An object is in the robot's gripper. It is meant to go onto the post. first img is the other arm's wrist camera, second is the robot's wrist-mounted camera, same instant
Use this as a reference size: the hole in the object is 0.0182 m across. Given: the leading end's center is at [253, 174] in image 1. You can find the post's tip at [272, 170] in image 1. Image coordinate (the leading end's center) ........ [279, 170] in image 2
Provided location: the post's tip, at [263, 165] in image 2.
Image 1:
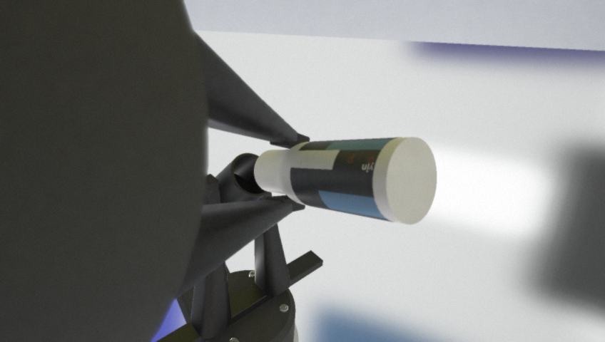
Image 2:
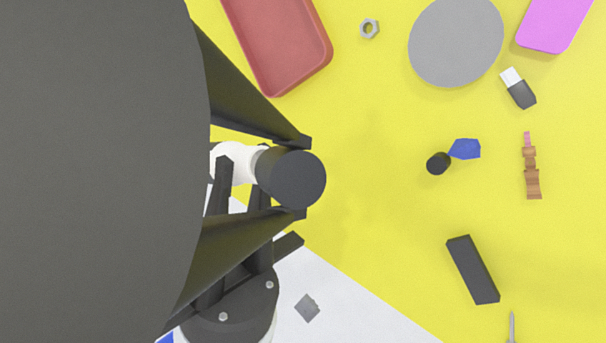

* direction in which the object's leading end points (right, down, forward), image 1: [0.58, -0.39, -0.72]
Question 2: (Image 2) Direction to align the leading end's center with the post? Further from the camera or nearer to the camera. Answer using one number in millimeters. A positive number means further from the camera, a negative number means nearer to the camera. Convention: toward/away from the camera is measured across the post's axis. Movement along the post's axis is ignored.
1.5
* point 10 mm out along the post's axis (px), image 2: [278, 165]
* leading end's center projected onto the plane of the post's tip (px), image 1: [268, 175]
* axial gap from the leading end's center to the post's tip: 12.5 mm
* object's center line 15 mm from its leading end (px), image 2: [290, 176]
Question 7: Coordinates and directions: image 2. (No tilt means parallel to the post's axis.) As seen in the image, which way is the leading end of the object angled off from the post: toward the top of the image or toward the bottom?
top
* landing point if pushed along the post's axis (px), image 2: [260, 169]
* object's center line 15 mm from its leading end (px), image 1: [238, 186]
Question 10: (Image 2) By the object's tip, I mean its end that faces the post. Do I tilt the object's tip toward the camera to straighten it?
Yes.
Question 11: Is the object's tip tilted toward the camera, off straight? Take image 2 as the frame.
No.
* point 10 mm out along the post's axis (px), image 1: [259, 169]
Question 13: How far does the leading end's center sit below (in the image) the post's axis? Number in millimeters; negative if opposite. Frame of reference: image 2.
2.0
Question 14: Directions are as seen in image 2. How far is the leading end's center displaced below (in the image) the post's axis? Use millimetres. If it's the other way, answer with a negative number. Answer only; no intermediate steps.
2.0
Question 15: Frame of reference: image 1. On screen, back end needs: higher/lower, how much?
Higher, 24.9°
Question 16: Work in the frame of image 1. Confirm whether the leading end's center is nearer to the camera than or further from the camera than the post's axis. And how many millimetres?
nearer, 1.3 mm
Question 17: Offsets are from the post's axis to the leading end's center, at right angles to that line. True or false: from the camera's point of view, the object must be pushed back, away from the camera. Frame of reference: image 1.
True
